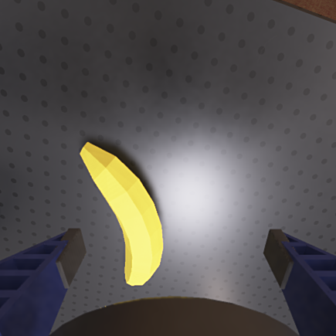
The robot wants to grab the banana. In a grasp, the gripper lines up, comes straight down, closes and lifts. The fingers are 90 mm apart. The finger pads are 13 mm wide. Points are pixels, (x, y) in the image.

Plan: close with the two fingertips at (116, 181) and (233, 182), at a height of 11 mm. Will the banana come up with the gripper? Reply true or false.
false
